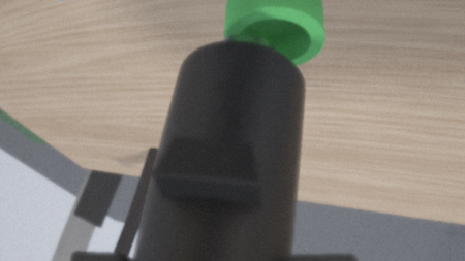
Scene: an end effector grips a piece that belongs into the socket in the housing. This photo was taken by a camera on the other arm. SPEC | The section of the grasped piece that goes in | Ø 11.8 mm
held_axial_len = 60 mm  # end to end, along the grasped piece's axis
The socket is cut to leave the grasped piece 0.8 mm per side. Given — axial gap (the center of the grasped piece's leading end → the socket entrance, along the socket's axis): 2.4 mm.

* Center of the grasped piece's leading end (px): [247, 55]
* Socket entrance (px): [274, 42]
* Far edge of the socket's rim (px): [273, 62]
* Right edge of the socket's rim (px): [310, 43]
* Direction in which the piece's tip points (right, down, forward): [0.11, -0.89, 0.44]
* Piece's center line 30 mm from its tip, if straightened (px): [240, 214]
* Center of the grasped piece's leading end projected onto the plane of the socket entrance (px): [247, 44]
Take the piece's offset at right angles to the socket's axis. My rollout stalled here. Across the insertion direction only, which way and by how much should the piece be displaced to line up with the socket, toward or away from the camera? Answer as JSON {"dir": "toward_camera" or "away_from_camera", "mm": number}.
{"dir": "toward_camera", "mm": 1}
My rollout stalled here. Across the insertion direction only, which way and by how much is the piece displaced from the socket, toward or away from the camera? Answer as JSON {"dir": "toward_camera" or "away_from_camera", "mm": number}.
{"dir": "away_from_camera", "mm": 1}
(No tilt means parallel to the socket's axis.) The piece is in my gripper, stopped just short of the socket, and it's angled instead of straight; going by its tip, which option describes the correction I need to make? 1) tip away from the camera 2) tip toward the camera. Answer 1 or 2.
2
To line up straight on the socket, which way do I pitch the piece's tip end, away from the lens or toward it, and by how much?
Toward the lens, 7°
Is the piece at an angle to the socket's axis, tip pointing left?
No
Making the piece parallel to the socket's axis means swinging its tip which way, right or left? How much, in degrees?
Left, 5°
